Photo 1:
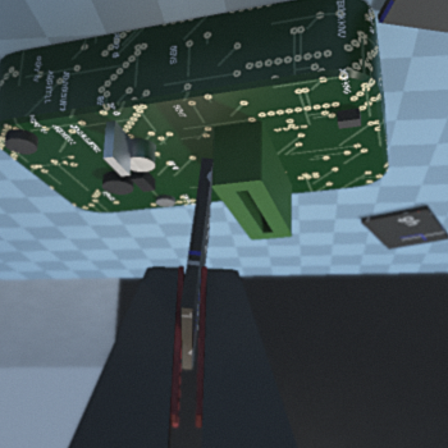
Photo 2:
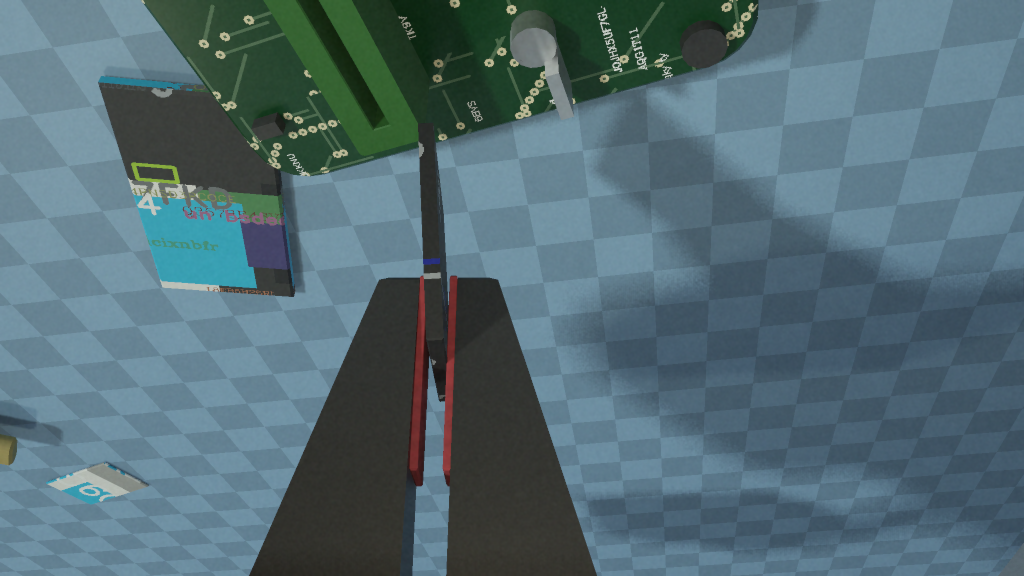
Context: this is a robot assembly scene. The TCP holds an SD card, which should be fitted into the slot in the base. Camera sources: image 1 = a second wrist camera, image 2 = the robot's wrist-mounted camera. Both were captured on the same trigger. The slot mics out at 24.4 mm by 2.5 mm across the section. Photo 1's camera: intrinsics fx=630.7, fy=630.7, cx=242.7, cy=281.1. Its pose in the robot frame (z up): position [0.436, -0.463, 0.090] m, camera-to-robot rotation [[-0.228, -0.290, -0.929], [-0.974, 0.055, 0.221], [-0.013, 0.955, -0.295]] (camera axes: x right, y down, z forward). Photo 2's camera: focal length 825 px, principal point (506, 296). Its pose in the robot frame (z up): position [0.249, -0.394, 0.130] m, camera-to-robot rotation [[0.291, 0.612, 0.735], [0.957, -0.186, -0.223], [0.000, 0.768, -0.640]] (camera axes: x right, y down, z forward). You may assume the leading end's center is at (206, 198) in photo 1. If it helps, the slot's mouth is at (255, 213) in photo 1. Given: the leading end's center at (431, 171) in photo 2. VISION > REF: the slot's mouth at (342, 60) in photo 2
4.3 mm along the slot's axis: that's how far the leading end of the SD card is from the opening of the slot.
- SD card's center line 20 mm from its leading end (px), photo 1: (194, 283)
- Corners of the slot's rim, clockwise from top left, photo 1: (235, 191), (247, 190), (273, 232), (263, 233)
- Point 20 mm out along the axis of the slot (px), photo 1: (255, 298)
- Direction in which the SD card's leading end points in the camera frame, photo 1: [0.07, -0.85, 0.53]
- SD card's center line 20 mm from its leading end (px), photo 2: (437, 292)
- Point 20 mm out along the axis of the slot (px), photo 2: (321, 156)
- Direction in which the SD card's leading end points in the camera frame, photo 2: [-0.08, -0.90, 0.42]
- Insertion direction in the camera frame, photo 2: [0.00, -0.77, 0.64]
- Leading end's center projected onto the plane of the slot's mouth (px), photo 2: (433, 152)
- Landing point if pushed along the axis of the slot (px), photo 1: (206, 179)

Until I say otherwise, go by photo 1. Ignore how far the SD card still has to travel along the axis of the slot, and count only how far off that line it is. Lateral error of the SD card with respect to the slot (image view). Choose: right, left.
Left

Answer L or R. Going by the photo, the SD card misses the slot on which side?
L

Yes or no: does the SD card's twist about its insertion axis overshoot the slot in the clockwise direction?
Yes

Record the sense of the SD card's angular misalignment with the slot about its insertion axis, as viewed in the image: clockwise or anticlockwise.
clockwise

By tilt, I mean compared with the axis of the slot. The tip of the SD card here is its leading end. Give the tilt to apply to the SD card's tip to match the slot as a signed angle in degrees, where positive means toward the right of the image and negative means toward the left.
-3.8°

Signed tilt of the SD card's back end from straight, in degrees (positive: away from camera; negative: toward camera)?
-14.8°

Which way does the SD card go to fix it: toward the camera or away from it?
Away from the camera, 16.8 mm.
